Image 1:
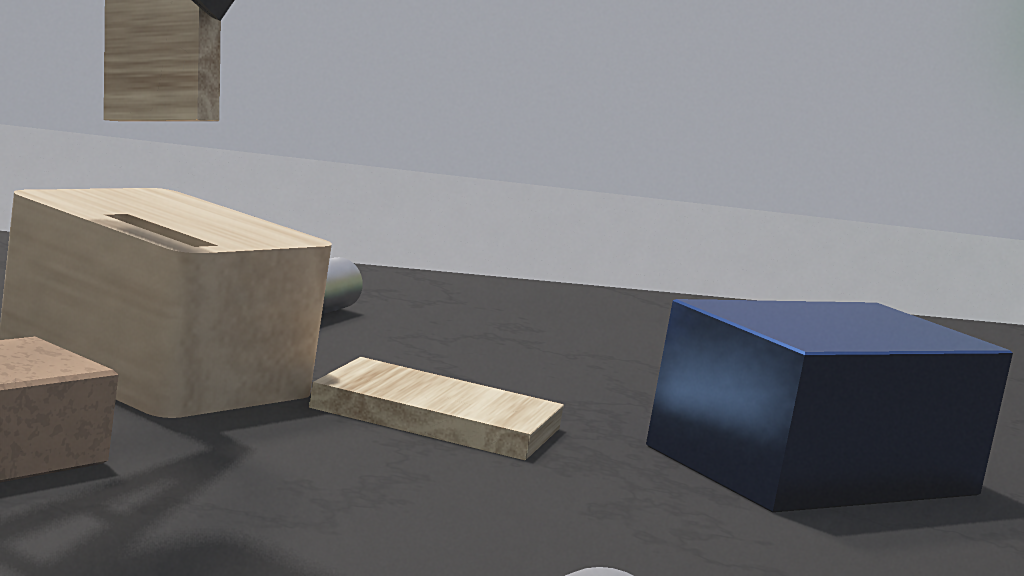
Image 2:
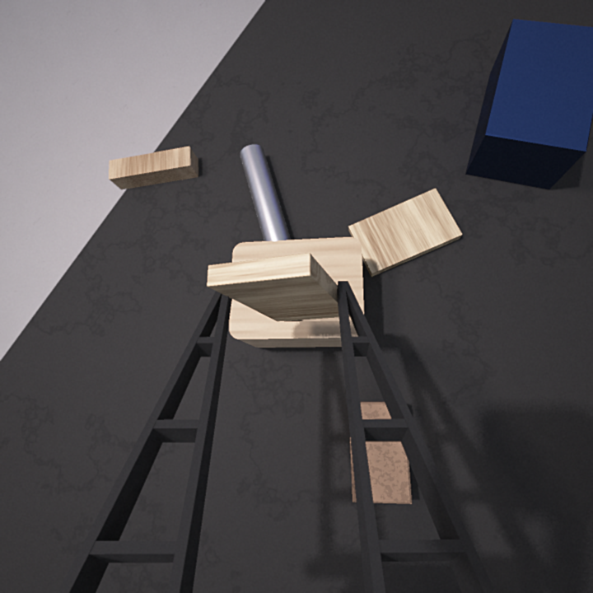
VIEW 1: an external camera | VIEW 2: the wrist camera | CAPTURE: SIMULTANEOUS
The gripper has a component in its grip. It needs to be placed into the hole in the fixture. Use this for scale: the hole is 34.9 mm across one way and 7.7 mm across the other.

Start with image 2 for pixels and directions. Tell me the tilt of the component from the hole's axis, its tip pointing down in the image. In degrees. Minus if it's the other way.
1.6
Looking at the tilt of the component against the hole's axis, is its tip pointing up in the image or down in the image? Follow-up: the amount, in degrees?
Down, 1.6 degrees
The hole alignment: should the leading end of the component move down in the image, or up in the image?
Up
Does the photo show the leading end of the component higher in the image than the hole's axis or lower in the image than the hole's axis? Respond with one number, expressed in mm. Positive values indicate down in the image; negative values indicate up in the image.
4.4
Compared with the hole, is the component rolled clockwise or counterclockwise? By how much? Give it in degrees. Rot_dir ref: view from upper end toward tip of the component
Counterclockwise, 0.4 degrees
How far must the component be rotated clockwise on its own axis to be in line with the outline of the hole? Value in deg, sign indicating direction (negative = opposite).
0.4
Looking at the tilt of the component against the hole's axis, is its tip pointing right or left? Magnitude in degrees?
Right, 11.1 degrees
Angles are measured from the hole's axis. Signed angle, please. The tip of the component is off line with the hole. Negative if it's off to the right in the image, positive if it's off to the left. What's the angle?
-11.1°
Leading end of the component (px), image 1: (160, 120)
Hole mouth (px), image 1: (160, 229)
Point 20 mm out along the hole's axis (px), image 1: (169, 150)
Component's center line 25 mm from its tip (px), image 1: (161, 17)
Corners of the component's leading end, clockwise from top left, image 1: (103, 120), (197, 120), (219, 121), (125, 121)
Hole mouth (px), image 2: (317, 313)
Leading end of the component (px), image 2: (313, 311)
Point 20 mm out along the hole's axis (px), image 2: (313, 305)
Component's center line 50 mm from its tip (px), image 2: (267, 278)
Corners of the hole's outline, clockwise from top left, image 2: (284, 307), (352, 305), (352, 320), (284, 321)
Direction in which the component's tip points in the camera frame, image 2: [0.33, 0.25, 0.91]
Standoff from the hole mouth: 27.4 mm
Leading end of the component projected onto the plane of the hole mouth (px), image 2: (318, 322)
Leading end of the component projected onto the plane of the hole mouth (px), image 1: (147, 230)
